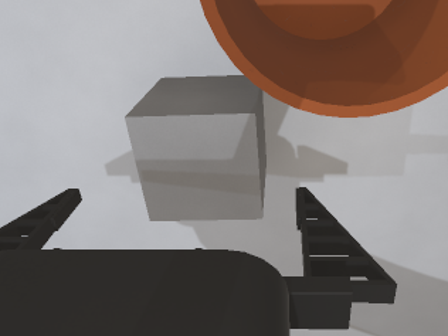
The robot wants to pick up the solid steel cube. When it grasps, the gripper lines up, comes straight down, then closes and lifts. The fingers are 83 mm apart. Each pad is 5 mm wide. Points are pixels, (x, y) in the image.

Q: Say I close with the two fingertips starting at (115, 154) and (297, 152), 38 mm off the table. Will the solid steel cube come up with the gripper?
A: Yes.
